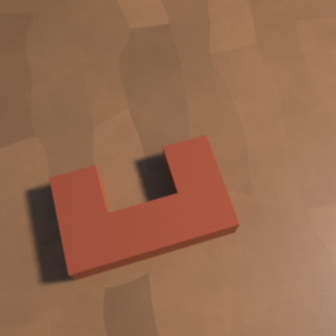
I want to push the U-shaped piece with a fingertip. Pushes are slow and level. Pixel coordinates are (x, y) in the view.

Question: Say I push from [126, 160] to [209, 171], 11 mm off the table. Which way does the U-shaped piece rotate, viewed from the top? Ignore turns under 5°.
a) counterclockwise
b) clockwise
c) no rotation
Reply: b
